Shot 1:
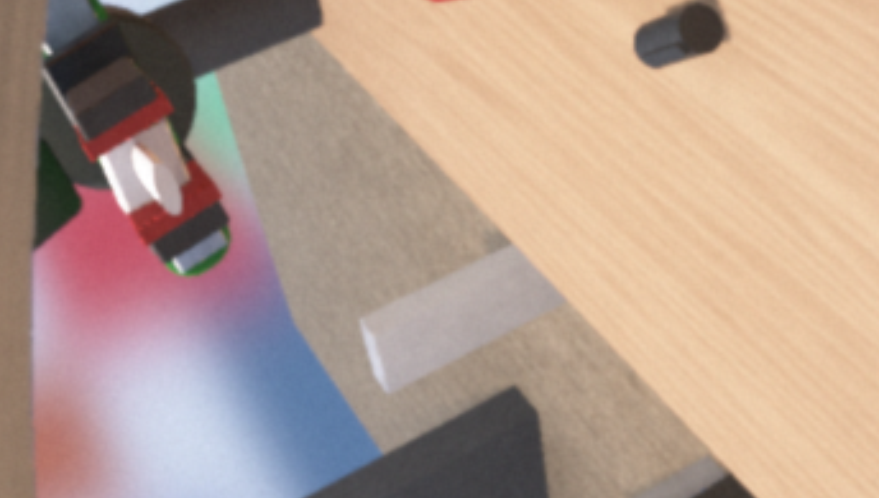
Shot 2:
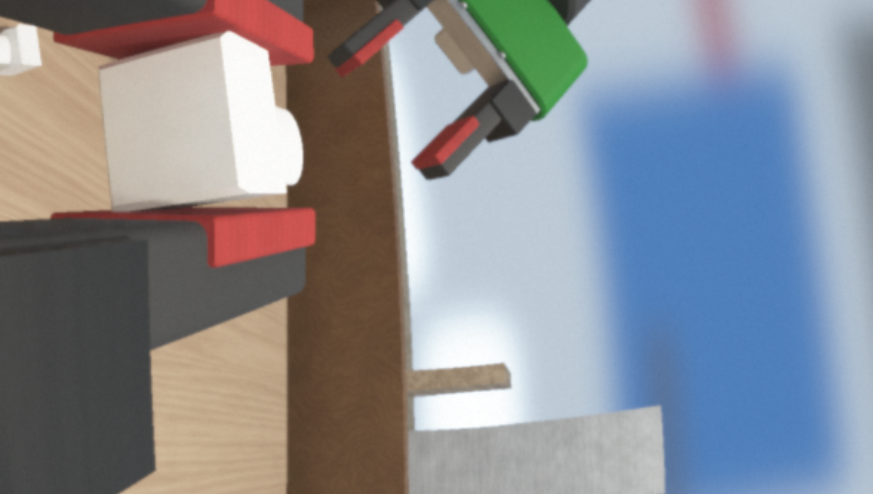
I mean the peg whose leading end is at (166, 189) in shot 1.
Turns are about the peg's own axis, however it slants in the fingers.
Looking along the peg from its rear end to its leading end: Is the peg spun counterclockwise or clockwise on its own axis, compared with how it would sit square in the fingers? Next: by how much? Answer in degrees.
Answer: Counterclockwise, 8°
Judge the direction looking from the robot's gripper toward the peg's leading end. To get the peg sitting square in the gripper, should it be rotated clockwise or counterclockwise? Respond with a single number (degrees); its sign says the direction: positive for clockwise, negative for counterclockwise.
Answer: 8
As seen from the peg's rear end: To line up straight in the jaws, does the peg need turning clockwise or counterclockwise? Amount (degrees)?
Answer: Clockwise, 8°
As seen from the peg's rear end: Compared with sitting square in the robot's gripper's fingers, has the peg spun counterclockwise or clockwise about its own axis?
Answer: Counterclockwise
